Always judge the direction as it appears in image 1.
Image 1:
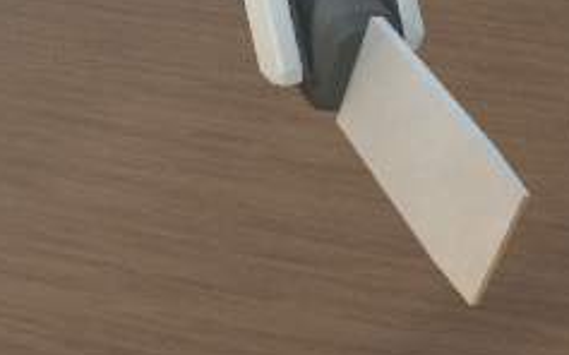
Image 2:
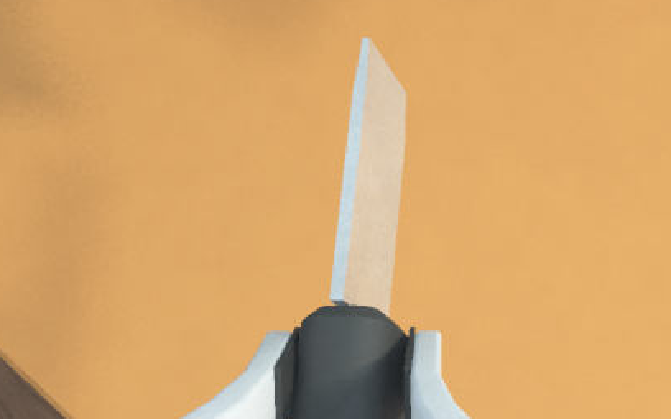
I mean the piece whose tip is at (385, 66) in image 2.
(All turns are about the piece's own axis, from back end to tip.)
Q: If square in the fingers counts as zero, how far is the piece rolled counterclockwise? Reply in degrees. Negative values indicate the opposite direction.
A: -16

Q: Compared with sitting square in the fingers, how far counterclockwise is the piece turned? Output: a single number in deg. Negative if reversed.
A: -16
